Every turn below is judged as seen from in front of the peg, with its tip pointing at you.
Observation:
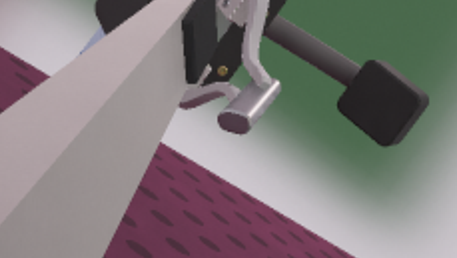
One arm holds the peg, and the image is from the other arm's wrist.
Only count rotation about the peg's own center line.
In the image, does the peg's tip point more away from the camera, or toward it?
Toward
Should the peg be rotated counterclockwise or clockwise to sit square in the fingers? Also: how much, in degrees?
Clockwise, 21.1°
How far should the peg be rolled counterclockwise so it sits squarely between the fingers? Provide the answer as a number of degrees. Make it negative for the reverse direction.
-21.1
